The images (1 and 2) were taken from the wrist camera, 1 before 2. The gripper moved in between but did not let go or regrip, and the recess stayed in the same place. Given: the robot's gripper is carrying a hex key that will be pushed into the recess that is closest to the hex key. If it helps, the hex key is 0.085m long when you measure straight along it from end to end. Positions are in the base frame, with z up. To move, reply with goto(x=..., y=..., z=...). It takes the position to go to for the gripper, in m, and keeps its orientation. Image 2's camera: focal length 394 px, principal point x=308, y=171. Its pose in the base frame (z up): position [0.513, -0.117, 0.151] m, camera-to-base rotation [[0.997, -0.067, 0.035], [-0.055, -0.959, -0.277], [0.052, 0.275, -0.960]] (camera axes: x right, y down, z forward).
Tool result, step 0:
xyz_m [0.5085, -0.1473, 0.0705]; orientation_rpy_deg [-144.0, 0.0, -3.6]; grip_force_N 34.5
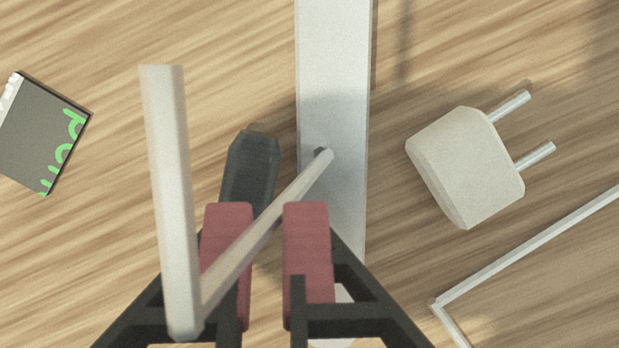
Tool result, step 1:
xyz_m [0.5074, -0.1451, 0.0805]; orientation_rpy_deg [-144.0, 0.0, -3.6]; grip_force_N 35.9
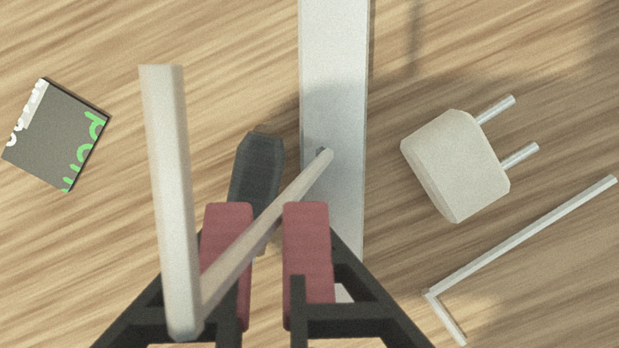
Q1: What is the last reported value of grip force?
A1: 35.9 N
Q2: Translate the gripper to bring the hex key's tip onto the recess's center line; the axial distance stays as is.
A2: goto(x=0.5062, y=-0.1475, z=0.0805)
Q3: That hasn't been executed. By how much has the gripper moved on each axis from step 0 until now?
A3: [-0.0011, 0.0022, 0.0100]
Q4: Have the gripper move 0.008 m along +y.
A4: goto(x=0.5074, y=-0.1371, z=0.0805)
